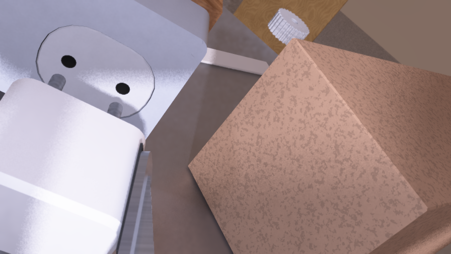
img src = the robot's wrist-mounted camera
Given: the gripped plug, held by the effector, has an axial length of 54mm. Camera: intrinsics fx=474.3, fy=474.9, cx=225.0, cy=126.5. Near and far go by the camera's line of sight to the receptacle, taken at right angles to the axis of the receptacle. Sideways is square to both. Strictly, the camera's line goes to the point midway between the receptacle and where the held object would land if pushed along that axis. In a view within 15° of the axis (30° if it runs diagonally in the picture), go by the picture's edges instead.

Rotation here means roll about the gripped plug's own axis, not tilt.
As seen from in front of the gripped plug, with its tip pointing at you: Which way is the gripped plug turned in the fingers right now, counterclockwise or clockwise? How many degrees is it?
counterclockwise, 30.3°
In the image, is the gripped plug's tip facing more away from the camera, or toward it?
away
